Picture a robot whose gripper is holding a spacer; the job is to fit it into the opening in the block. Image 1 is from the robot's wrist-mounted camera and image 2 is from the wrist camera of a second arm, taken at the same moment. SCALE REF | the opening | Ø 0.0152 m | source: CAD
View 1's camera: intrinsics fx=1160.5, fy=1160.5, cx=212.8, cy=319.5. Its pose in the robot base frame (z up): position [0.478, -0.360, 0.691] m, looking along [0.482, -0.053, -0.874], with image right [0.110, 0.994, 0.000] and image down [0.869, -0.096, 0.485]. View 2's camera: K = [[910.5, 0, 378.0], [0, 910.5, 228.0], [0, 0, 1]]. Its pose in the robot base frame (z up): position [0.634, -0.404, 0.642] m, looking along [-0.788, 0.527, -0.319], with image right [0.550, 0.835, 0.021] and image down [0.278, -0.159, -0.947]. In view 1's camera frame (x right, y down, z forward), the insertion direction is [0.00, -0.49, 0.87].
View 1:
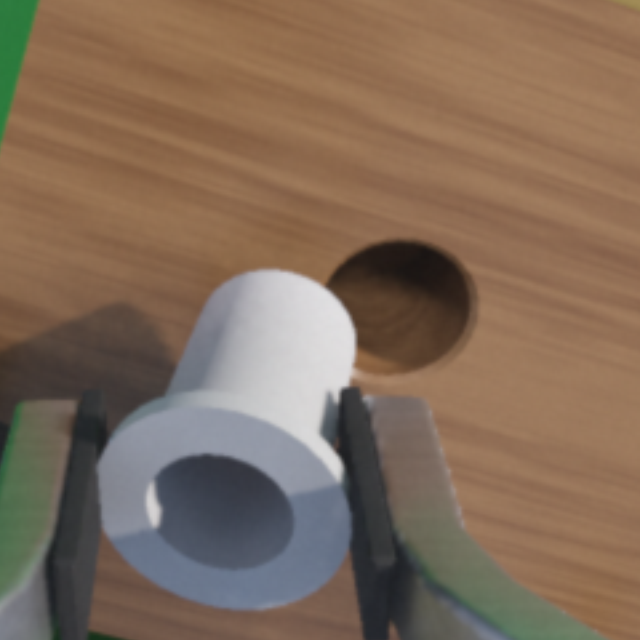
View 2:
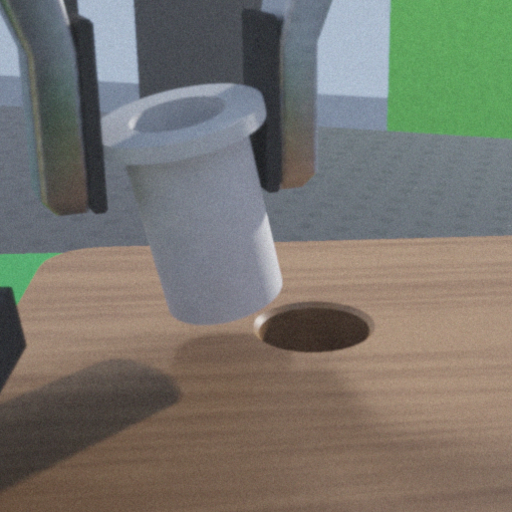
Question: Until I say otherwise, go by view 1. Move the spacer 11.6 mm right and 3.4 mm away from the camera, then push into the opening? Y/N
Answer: No. Tilt the spacer's back end 13 degrees right, pivoting on its tip. Then make that move, and push it straight in.
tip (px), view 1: (276, 339)
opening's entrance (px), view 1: (394, 314)
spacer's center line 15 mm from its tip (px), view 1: (244, 436)
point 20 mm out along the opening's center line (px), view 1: (427, 428)
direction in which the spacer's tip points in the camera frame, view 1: [0.22, -0.52, 0.82]
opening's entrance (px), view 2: (314, 325)
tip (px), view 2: (225, 292)
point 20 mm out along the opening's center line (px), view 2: (314, 184)
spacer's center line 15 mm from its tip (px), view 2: (197, 188)
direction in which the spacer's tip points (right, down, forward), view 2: [0.15, 0.88, 0.45]
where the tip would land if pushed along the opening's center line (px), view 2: (227, 338)
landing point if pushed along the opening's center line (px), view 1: (272, 306)

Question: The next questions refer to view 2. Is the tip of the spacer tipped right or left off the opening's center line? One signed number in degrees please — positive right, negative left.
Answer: 11

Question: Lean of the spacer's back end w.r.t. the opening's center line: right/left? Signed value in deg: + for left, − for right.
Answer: 11
